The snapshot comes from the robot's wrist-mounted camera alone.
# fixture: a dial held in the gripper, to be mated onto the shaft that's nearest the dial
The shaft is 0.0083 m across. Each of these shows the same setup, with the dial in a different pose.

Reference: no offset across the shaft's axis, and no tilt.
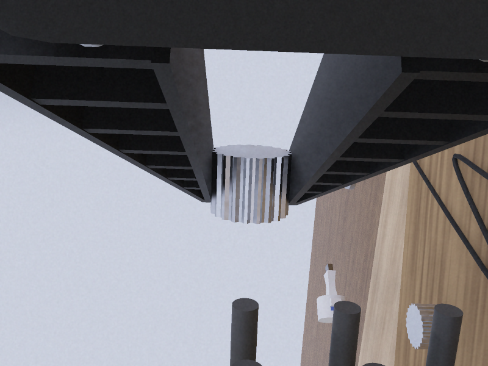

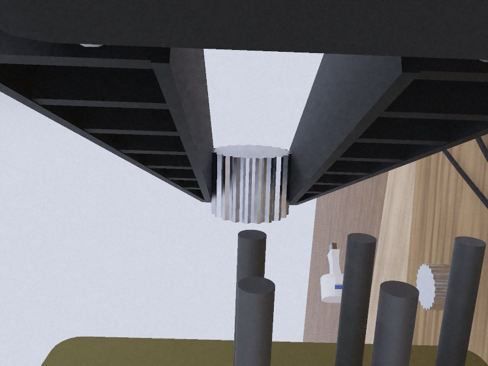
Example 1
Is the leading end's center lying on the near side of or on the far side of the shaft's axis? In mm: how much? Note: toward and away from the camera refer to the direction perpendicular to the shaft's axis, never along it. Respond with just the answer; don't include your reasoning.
far side, 3.8 mm
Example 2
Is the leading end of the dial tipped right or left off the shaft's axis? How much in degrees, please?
right, 1°
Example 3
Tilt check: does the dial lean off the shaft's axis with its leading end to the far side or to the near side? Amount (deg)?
0°
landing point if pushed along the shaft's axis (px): [248, 229]

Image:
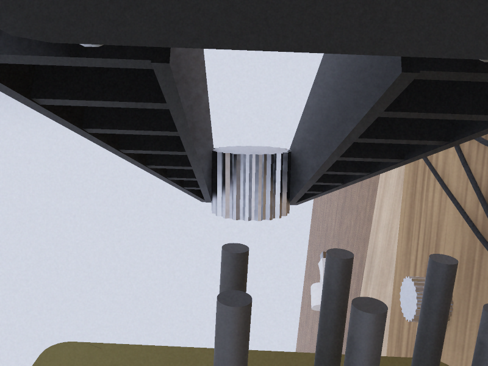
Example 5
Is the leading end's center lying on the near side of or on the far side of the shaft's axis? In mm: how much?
near side, 1.2 mm
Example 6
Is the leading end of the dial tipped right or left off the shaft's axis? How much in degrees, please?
right, 3°
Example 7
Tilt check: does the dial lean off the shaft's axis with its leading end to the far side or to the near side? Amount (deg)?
near side, 3°
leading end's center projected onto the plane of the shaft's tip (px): [247, 250]

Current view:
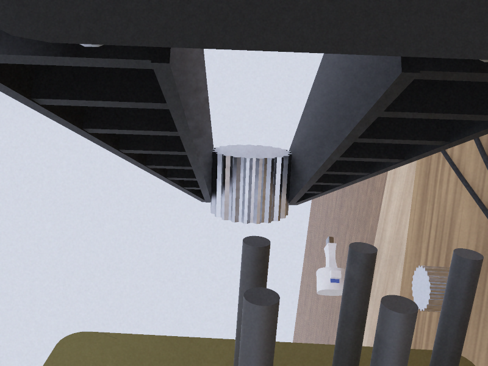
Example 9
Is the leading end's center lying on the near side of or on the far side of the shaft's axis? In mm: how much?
far side, 1.6 mm
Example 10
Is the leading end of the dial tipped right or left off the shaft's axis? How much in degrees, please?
right, 2°
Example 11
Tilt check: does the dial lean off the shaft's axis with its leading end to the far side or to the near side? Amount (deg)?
near side, 2°
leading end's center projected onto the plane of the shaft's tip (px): [247, 238]

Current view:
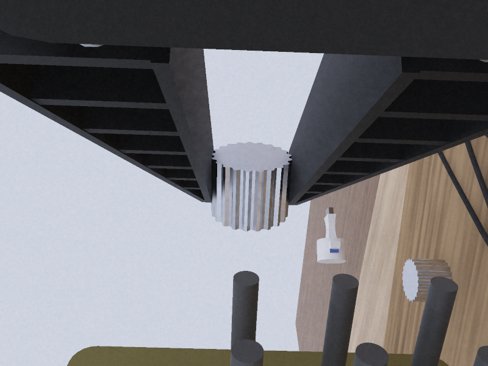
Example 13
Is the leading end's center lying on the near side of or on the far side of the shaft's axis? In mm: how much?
0.0 mm
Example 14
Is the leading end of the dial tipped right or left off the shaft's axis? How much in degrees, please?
0°
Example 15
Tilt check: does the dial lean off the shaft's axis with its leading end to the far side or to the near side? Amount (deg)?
far side, 2°
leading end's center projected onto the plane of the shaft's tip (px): [246, 278]
